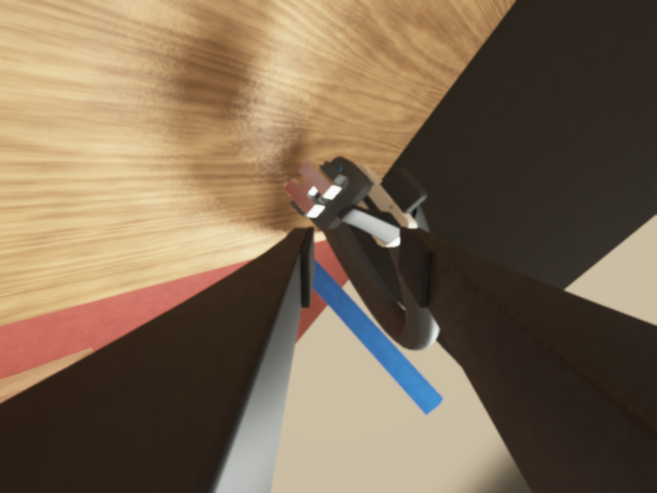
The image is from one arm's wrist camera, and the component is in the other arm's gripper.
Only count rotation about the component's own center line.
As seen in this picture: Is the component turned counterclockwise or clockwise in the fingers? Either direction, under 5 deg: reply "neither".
Counterclockwise

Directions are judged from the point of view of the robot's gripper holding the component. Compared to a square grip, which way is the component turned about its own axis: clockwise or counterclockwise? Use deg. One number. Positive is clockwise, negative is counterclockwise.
+6.2
